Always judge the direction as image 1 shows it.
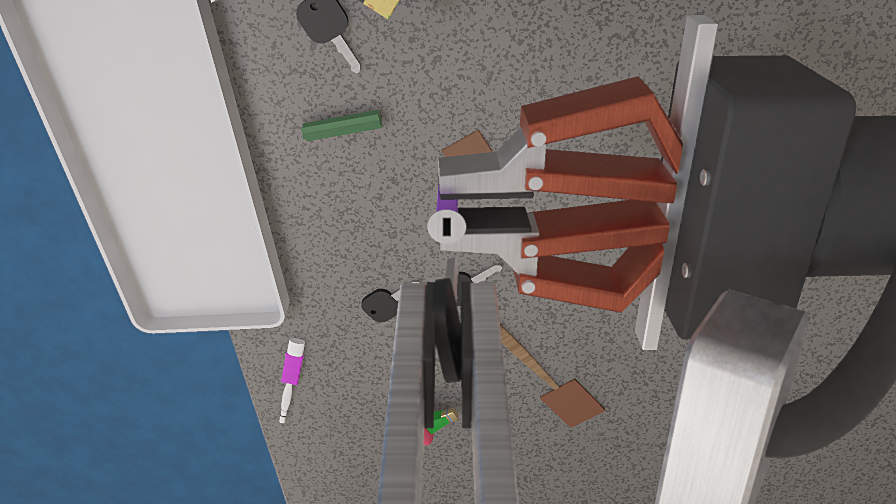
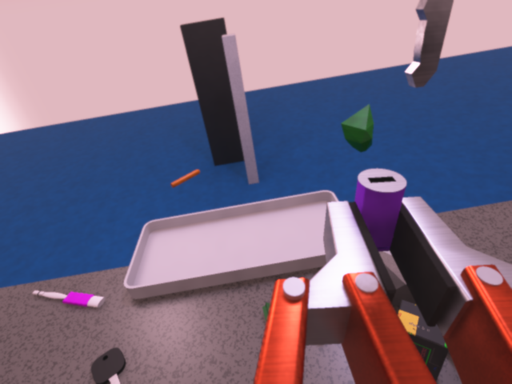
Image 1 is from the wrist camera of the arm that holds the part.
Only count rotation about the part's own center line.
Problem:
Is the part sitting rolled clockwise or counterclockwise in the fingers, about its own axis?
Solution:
Counterclockwise
